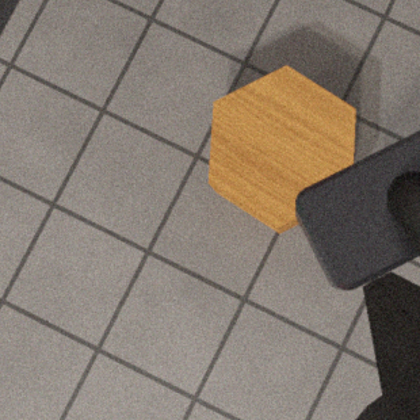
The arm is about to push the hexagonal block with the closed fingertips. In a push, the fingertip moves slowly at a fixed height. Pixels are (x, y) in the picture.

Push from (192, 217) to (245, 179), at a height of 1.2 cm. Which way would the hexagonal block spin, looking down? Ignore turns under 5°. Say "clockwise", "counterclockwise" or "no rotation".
no rotation
